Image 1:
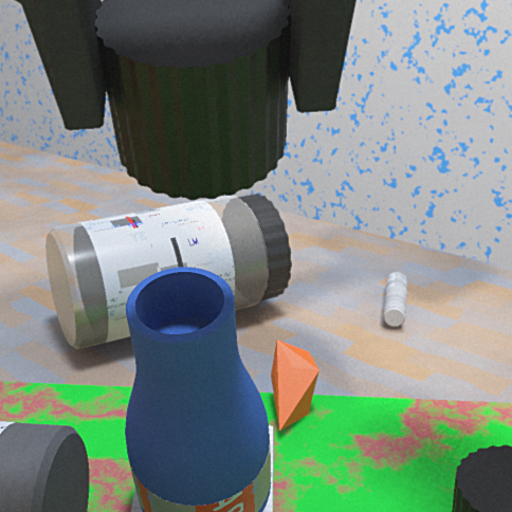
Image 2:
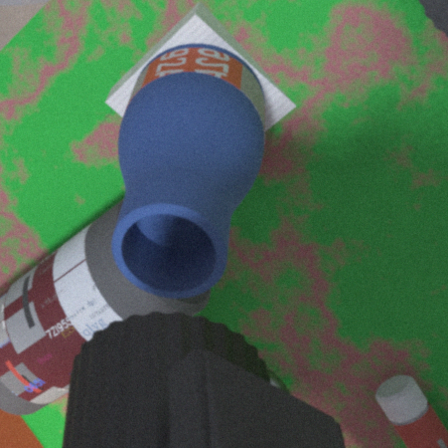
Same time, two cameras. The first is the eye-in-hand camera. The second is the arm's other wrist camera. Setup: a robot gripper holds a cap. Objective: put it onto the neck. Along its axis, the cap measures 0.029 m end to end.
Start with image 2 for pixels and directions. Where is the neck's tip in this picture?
(168, 253)

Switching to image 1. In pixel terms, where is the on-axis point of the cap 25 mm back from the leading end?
(193, 34)

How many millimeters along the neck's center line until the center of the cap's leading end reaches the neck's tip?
45 mm

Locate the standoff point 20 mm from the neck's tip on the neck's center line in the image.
(171, 238)

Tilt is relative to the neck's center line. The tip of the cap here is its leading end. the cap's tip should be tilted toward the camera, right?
yes

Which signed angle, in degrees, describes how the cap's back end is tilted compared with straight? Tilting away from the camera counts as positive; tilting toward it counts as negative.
-9°

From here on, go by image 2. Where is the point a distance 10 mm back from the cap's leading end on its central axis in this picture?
(169, 432)

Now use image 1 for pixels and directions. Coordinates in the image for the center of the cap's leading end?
(201, 141)

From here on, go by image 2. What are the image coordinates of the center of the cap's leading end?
(168, 382)

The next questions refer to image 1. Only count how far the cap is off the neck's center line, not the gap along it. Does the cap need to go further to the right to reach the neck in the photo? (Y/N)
N

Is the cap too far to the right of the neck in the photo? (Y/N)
Y

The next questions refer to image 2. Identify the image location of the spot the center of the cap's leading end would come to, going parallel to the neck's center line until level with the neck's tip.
(193, 231)

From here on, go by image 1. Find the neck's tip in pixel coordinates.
(179, 301)

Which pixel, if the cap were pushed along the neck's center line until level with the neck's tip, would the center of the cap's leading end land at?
(216, 299)

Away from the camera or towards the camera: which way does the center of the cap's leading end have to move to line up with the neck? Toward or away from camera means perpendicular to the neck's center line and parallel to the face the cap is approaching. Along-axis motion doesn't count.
away

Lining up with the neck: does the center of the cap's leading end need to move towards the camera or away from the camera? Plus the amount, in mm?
away, 1 mm

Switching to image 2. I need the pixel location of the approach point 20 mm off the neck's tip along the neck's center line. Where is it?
(156, 312)

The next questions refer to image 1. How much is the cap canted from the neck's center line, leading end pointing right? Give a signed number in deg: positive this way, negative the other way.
0

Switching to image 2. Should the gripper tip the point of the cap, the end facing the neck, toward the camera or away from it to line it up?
Away from it

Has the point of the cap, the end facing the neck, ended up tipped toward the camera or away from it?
Toward the camera
